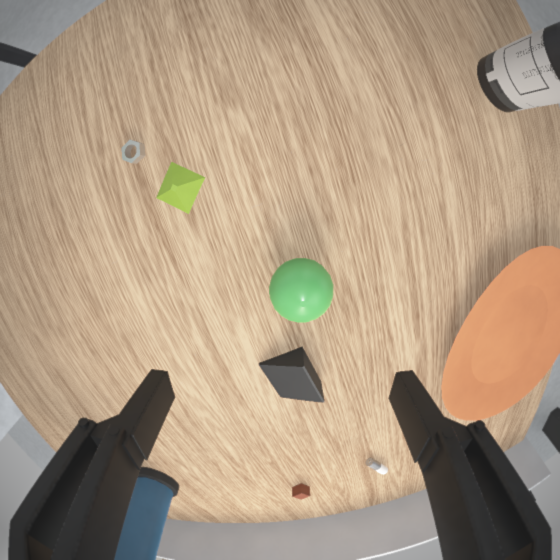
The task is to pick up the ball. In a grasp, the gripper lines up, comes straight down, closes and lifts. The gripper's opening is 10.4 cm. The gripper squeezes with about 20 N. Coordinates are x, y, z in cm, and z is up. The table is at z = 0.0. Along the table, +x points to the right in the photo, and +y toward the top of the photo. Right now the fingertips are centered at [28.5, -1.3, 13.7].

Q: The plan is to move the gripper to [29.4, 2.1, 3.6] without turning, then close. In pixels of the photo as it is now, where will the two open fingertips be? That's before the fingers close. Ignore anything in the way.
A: [224, 257] and [363, 257]

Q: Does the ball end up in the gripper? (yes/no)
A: no

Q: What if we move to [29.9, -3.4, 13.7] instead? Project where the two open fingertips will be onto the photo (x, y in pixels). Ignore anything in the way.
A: [206, 417] and [406, 412]

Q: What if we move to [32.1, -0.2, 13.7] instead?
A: [244, 372] and [459, 360]

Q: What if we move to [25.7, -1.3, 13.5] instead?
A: [125, 374] and [333, 386]

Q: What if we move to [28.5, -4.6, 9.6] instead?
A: [202, 381] and [361, 381]

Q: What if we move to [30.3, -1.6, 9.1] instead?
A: [225, 340] and [392, 338]

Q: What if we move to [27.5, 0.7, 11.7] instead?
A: [159, 327] and [367, 330]

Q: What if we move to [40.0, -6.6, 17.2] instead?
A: [402, 496] and [533, 449]

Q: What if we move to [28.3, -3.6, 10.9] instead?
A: [191, 382] and [365, 383]
